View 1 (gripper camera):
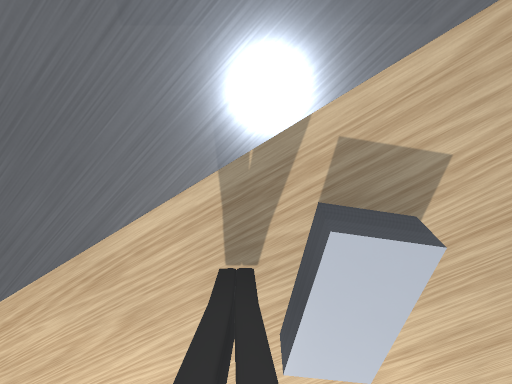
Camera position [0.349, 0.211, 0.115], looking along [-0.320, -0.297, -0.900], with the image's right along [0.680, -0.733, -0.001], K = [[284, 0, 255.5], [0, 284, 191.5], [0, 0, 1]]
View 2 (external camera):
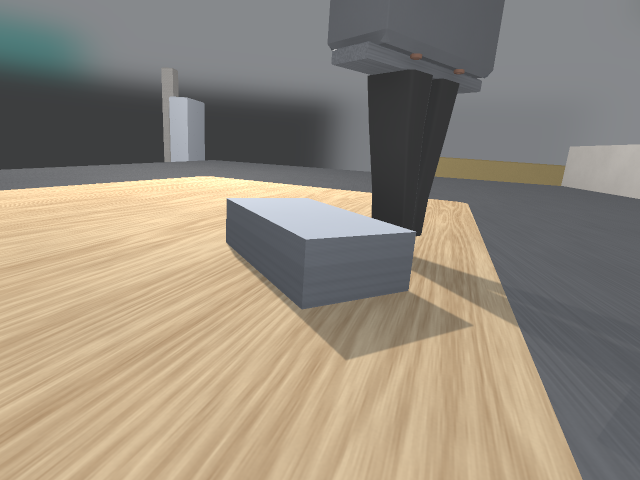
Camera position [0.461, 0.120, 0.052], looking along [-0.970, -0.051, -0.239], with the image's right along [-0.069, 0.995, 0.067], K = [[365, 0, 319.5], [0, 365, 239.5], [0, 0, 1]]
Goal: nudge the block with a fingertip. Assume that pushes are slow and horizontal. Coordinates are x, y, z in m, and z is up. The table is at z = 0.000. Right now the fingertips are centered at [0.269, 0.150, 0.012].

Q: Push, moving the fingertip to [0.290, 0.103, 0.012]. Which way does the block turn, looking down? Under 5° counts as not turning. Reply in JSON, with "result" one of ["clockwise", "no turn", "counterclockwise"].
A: {"result": "counterclockwise"}
